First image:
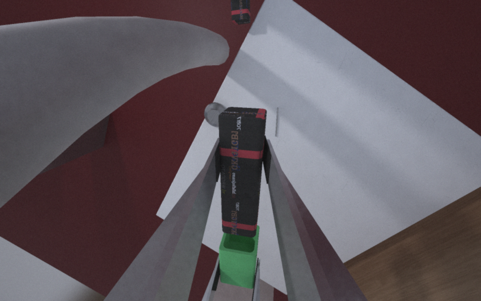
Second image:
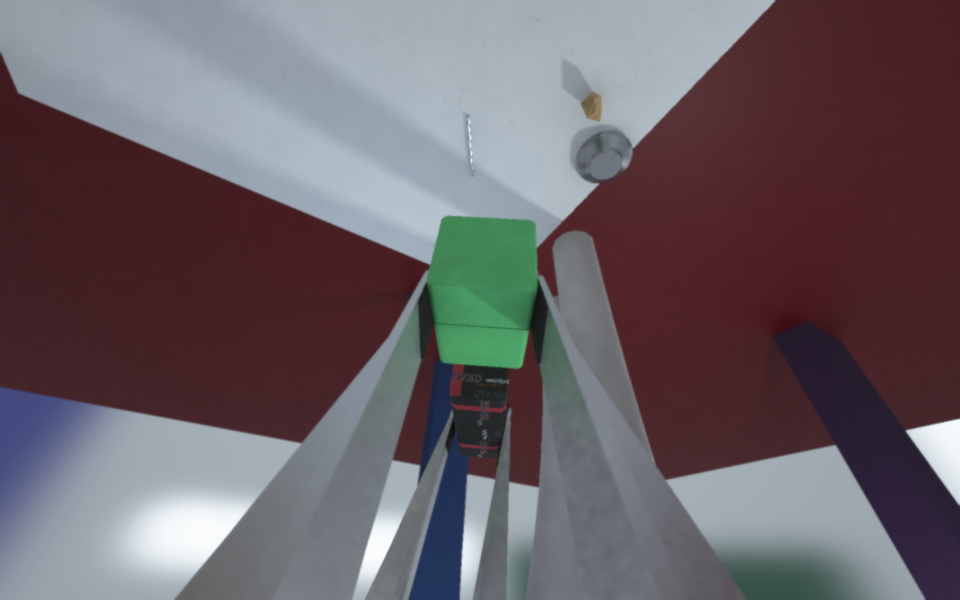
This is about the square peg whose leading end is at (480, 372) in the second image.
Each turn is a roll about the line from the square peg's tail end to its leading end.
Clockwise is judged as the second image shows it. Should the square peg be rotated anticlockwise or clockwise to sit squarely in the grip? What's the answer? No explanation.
clockwise
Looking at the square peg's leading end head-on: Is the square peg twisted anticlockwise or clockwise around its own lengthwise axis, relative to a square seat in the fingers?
anticlockwise
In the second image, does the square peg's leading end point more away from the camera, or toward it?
toward
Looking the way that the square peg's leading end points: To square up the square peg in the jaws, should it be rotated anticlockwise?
yes
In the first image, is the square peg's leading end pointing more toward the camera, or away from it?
away
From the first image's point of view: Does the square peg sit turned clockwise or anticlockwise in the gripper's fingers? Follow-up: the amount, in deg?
clockwise, 8°
